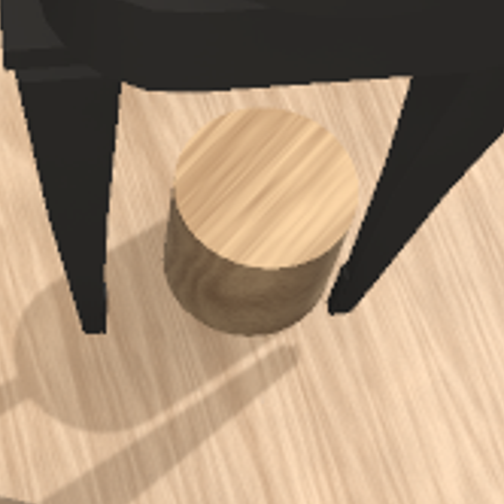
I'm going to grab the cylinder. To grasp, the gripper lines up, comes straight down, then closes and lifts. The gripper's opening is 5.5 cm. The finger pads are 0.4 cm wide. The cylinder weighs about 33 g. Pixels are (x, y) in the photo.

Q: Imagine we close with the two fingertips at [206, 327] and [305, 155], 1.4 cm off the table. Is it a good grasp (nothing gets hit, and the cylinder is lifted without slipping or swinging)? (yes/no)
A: yes
